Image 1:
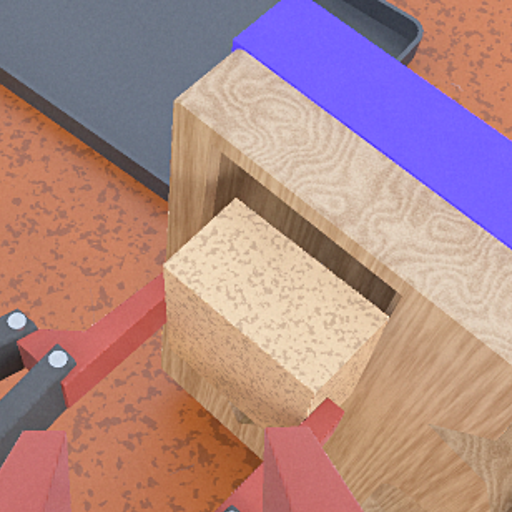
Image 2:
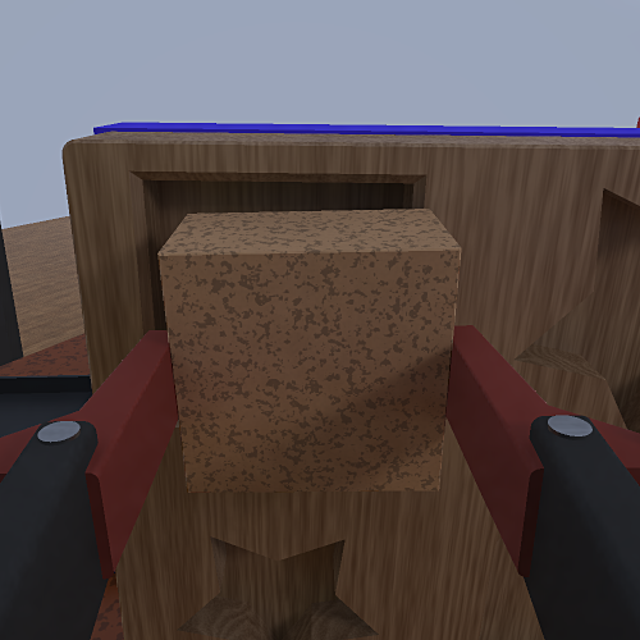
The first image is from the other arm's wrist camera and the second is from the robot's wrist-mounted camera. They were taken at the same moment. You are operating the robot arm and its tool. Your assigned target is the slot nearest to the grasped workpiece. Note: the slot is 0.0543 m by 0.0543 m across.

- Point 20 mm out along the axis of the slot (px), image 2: [272, 351]
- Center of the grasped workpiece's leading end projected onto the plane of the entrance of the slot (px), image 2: [309, 318]
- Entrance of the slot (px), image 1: [283, 279]
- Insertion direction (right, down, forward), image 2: [0.02, -0.35, 0.94]
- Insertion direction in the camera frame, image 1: [0.71, -0.66, 0.26]
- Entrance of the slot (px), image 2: [277, 311]
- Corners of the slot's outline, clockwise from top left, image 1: [216, 153], [393, 294], [339, 385], [201, 268]
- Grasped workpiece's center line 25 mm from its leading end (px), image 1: [234, 365]

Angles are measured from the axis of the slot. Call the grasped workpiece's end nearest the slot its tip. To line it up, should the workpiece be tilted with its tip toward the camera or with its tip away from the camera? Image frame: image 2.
Tilt it 2.6° with its tip away from the camera.
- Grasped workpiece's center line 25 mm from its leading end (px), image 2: [310, 380]
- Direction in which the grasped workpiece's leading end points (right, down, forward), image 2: [0.02, -0.40, 0.92]
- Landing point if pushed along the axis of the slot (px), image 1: [302, 298]
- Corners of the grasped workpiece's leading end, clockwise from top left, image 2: [188, 213], [429, 208], [415, 413], [208, 415]
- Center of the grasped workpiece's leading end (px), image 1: [299, 301]

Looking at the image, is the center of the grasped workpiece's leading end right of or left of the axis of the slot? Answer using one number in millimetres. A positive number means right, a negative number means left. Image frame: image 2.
7

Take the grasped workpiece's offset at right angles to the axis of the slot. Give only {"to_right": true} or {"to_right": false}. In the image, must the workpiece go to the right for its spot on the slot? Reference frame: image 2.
{"to_right": false}

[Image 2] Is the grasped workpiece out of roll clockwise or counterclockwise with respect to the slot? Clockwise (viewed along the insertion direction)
Counterclockwise

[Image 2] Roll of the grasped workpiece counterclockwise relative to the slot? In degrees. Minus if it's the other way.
2.0
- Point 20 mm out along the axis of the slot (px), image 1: [231, 328]

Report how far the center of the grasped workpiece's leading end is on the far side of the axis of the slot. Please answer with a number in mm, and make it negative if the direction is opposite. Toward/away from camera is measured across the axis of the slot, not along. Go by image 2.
1
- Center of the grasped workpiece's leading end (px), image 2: [309, 320]
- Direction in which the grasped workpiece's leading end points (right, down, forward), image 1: [0.70, -0.68, 0.21]

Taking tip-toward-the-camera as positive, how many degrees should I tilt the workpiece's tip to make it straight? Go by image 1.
-2.5 degrees

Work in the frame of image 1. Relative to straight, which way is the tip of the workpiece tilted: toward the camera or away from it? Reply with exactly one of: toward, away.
toward

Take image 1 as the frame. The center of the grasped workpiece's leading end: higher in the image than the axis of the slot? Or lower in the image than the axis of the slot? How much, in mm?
Lower, 7 mm

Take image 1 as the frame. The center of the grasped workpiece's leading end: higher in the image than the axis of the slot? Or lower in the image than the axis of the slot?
Lower
